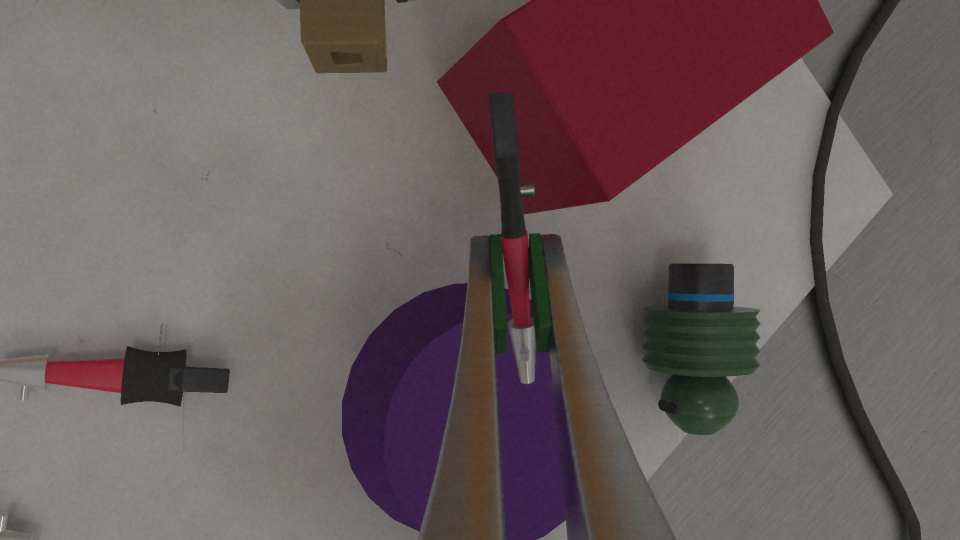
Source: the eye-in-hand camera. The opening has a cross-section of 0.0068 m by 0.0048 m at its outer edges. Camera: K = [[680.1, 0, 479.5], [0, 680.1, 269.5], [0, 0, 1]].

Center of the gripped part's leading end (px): (501, 93)
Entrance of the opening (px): (347, 59)
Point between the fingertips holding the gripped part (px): (514, 246)
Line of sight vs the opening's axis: 71°
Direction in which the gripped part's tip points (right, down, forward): [-0.10, -0.98, -0.17]
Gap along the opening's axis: 7.6 mm
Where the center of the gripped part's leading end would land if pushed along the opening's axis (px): (499, 48)
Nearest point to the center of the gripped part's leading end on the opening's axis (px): (348, 103)

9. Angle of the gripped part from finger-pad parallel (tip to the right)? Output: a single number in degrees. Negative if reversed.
-5

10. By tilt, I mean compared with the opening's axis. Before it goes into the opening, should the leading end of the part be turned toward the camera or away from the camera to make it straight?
away

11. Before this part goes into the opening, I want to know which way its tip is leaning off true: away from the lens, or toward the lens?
Toward the lens

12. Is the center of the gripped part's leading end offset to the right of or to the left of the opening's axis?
Right

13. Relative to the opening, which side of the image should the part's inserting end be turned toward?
Right

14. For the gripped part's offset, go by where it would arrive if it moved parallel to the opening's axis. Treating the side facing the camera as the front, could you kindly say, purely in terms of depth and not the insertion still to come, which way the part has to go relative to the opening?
Toward the back

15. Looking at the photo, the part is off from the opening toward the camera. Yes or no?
Yes
